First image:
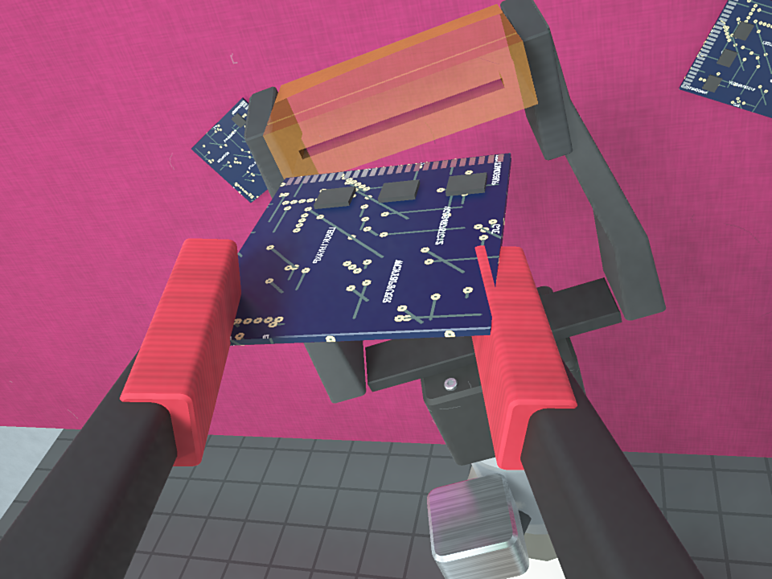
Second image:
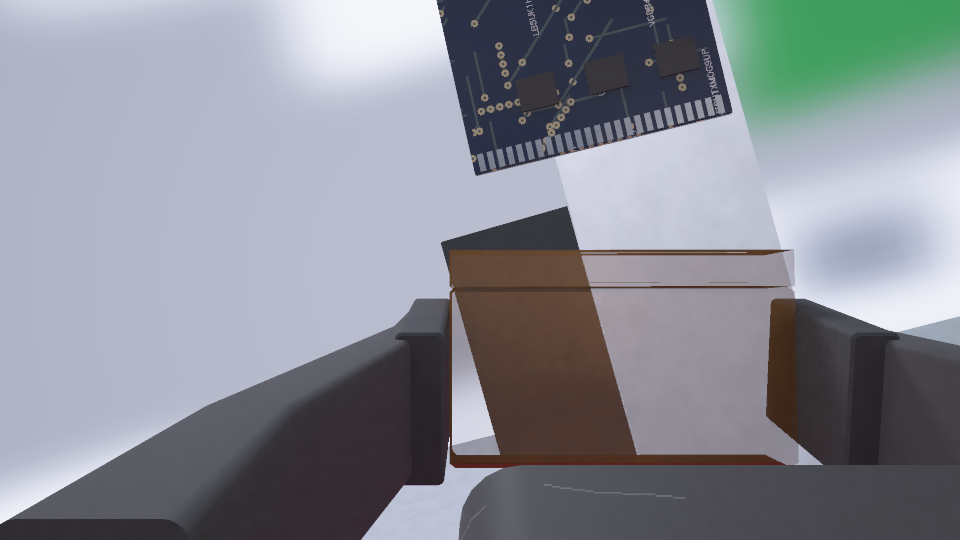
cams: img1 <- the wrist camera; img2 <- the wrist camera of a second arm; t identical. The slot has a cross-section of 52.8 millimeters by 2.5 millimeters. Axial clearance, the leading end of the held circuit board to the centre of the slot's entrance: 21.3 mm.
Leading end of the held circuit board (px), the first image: (393, 168)
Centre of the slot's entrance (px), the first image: (399, 119)
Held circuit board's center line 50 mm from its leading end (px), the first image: (339, 308)
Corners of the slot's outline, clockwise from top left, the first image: (298, 150), (502, 77), (504, 87), (302, 159)
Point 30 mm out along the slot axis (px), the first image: (403, 170)
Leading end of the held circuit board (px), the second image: (601, 145)
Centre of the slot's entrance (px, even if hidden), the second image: (614, 252)
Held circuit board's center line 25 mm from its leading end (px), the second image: (573, 25)
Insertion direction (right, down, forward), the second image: [0.00, 1.00, -0.05]
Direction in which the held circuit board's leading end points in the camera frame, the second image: [0.22, 0.97, -0.05]
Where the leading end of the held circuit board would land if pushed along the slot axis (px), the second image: (602, 251)
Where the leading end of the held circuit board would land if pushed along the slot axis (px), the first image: (391, 133)
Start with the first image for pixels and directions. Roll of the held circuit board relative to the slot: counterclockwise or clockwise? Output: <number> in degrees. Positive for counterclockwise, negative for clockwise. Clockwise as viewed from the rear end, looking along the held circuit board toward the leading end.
-8
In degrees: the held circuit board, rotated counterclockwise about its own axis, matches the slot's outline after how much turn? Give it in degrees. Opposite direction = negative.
8
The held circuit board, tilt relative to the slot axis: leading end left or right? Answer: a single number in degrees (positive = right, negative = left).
12
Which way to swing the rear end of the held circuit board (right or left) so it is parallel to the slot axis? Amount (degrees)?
Right, 12°
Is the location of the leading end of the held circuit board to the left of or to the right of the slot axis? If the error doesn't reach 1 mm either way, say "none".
Left
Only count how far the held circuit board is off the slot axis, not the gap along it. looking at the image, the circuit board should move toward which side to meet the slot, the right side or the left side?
the right side
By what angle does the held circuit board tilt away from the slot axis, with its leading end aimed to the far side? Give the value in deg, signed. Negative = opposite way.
-3
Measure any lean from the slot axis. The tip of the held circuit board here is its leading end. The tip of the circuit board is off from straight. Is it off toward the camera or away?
toward
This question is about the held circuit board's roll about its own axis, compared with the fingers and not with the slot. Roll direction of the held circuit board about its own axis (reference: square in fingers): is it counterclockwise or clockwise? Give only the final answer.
Counterclockwise
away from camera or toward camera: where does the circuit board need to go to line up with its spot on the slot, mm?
toward camera, 3.3 mm
